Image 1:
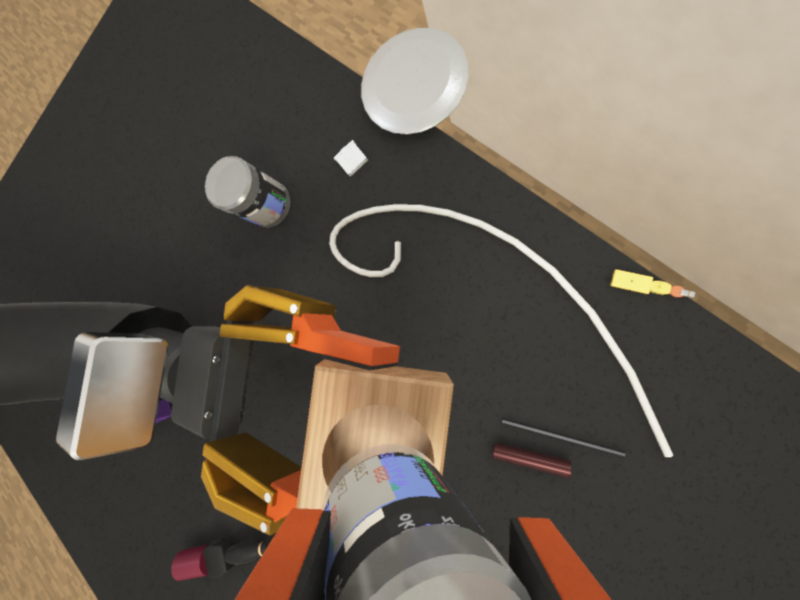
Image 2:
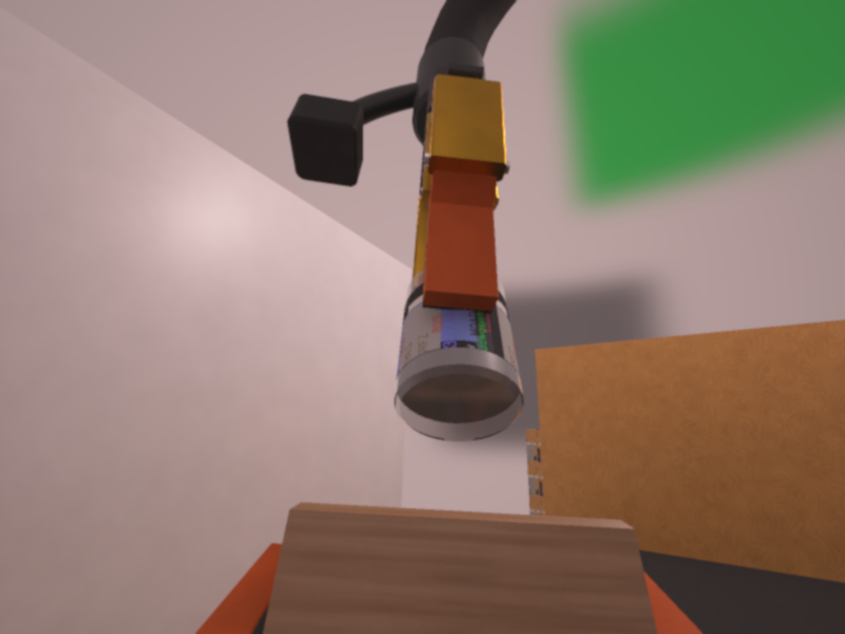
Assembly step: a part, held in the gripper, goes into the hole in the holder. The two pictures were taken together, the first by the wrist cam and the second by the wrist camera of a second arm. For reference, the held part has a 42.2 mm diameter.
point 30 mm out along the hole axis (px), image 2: (459,415)
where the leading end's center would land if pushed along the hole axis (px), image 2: (458,526)
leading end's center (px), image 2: (458,411)
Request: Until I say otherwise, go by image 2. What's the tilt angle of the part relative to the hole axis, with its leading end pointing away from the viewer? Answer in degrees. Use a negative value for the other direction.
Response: -14
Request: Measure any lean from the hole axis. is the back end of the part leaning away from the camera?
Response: yes
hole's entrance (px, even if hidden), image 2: (460,525)
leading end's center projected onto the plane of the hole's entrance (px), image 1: (387,462)
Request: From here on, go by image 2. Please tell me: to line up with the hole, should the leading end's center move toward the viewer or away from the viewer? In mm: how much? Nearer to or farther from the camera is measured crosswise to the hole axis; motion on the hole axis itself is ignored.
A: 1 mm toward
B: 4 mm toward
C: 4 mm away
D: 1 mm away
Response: B
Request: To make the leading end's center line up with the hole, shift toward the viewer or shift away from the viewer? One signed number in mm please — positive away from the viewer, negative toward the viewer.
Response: -4
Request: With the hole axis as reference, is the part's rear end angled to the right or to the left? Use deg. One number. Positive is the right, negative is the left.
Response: -1
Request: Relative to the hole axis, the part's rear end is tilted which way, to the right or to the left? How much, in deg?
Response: 1° left
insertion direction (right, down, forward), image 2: [-0.05, 0.83, -0.55]
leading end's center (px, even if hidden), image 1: (384,504)
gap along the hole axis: 33 mm
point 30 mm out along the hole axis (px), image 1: (372,499)
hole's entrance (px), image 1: (378,461)
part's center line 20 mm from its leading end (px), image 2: (456,363)
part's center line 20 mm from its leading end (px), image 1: (398,543)
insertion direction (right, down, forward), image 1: [0.01, 0.03, 1.00]
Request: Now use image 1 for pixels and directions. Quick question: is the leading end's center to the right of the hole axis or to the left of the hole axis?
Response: right
